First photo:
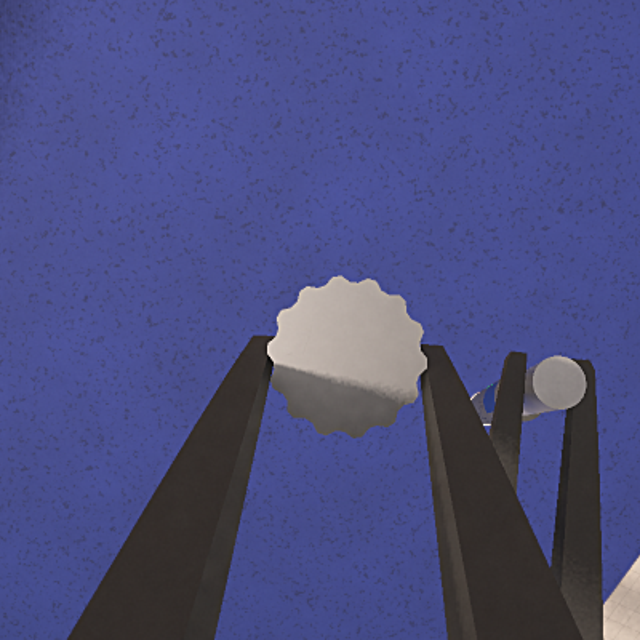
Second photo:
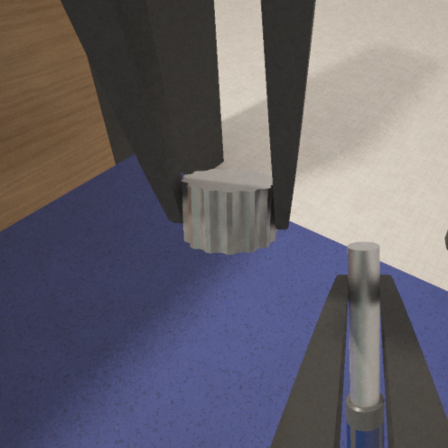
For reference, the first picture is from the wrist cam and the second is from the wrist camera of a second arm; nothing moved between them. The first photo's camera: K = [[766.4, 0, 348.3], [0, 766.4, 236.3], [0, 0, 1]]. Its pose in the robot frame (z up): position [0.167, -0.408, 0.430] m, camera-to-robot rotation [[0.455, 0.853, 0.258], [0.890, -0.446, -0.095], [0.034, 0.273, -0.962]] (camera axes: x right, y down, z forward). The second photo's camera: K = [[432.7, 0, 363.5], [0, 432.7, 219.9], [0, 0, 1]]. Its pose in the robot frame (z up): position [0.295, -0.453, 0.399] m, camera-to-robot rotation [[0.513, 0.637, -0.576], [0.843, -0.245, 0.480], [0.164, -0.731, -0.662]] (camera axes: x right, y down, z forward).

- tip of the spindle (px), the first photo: [559, 382]
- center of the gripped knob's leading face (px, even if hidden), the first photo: [347, 353]
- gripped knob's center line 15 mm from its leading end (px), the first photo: [347, 356]
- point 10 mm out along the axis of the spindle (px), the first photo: [571, 378]
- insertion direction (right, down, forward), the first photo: [0.09, 0.25, 0.97]
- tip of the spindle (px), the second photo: [363, 245]
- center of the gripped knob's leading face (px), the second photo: [231, 236]
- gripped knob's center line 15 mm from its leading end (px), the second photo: [231, 180]
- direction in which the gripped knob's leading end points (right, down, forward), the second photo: [-0.09, 0.94, 0.33]
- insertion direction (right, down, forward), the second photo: [0.01, 0.98, 0.22]
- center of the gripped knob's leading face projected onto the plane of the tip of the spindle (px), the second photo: [232, 246]
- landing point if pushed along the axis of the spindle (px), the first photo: [348, 355]
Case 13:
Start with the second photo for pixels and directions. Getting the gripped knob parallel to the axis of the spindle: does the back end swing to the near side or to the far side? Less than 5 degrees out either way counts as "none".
far side
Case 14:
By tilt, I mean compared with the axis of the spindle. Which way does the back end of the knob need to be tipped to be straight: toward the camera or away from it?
The back end needs to be tipped away from the camera.
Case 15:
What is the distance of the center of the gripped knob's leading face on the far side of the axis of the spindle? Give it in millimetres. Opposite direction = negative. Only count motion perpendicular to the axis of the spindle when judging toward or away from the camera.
5.7
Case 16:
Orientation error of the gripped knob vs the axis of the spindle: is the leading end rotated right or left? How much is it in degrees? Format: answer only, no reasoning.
left, 5 degrees
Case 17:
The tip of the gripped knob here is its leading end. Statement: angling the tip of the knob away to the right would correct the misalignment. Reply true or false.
true
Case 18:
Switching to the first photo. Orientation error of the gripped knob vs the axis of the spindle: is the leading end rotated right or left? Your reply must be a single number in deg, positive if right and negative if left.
-5
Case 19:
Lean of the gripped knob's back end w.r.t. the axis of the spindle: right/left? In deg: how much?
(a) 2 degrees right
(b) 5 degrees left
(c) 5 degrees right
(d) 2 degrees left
c
